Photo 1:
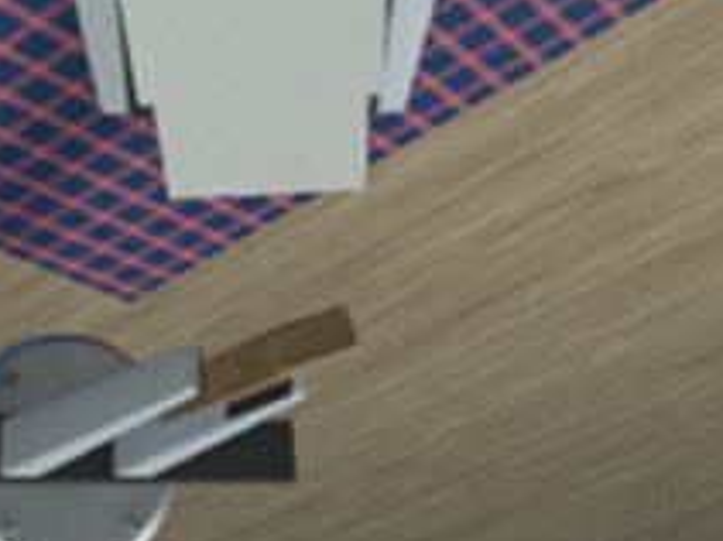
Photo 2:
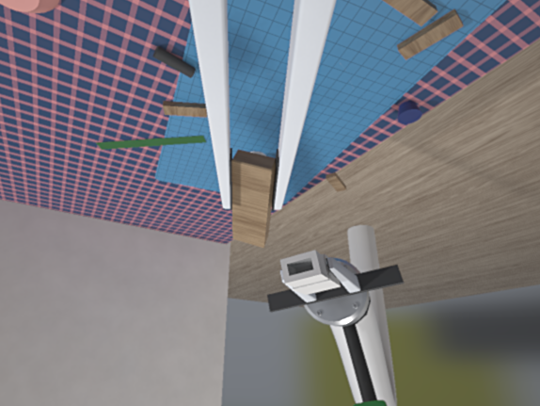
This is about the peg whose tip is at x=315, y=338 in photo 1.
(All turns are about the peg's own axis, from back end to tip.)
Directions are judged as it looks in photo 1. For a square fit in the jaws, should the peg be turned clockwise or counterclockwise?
clockwise
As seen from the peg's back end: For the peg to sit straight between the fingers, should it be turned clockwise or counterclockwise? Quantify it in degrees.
18.4° counterclockwise
